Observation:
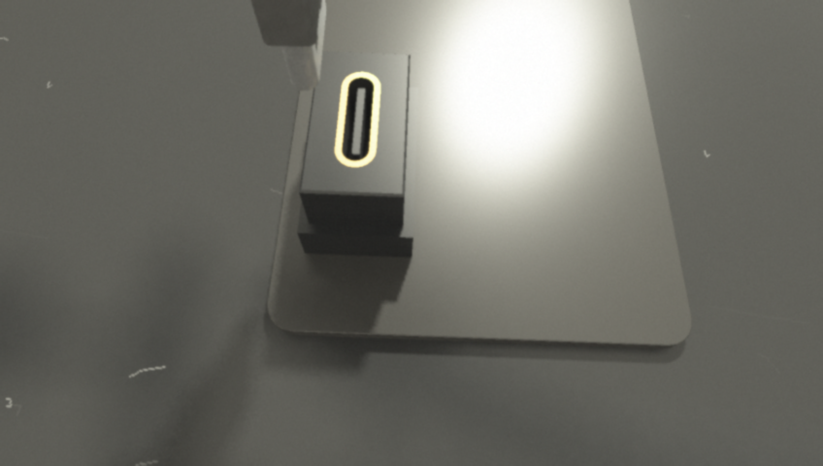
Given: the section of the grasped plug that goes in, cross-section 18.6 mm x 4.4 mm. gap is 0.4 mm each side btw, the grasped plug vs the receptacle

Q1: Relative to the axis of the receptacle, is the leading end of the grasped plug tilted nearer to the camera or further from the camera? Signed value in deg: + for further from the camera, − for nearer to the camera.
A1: 2

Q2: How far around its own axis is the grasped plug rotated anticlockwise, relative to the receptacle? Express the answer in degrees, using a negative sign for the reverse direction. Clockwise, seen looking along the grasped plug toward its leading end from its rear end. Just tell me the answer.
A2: 1

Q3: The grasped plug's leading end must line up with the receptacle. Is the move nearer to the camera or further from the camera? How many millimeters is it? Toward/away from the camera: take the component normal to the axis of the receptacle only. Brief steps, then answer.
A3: Leading end at (309, 44), receptacle at (358, 117)
Gap along the axis ≈ 16.0 mm
Pushed straight in, it lands at (321, 108)
Its miss has a component of 13.2 px further from the camera
Scale that way ≈ 4.35 px/mm
Offset = 13.2 / 4.35 = 3.0 mm
Answer: 3.0 mm nearer
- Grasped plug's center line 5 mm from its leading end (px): (304, 21)
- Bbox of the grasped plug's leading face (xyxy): [290, 1, 327, 91]
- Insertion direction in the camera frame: [-0.03, 0.44, 0.90]
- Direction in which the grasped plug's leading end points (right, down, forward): [-0.02, 0.40, 0.91]
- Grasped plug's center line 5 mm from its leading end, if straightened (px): (304, 20)
